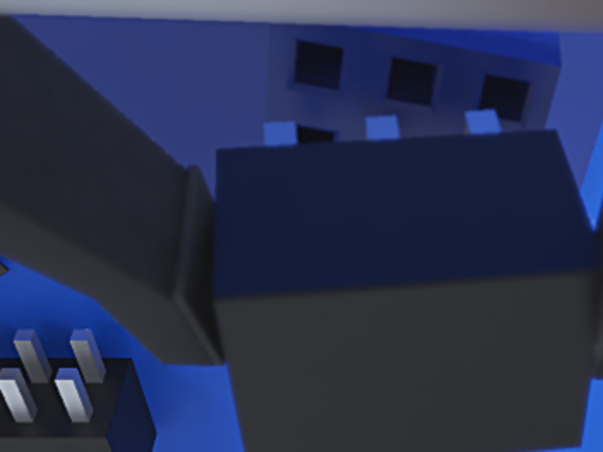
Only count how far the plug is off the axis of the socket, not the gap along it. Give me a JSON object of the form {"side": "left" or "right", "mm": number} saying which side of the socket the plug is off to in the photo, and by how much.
{"side": "left", "mm": 2.2}

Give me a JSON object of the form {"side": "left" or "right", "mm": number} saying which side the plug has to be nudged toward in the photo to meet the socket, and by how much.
{"side": "right", "mm": 2.2}

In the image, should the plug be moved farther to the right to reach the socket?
Yes

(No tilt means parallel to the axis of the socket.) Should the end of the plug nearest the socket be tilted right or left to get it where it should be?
right

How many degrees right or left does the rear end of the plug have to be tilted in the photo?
8° left.

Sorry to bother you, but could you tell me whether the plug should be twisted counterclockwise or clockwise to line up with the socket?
Clockwise

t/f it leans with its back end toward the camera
true

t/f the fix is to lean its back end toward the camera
false

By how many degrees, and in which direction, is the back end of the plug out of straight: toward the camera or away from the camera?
2°, toward the camera
